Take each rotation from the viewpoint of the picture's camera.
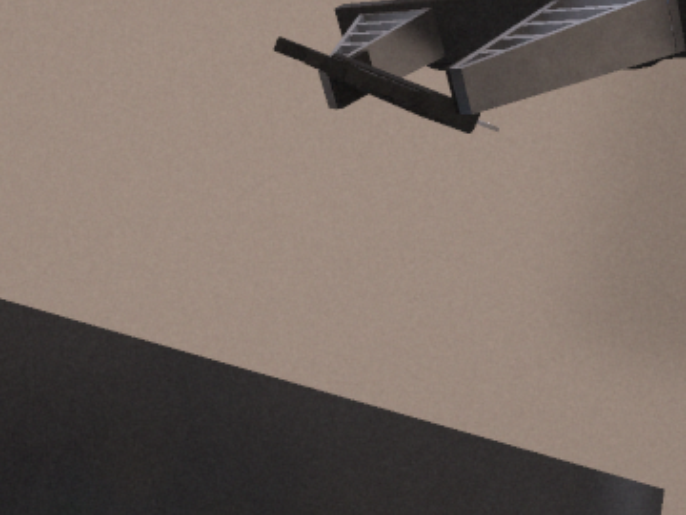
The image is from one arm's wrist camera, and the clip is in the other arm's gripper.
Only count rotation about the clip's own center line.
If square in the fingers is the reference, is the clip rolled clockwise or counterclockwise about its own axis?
clockwise
